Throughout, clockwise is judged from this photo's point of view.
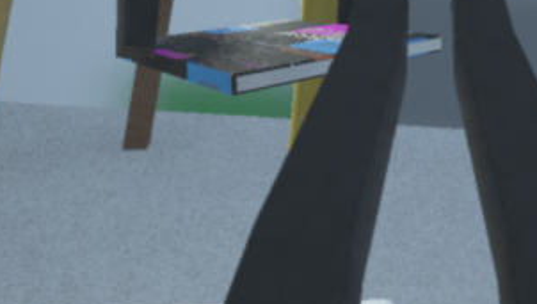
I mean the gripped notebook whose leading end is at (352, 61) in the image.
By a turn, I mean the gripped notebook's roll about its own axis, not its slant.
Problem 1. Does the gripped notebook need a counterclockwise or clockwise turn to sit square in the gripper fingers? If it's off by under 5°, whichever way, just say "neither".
clockwise
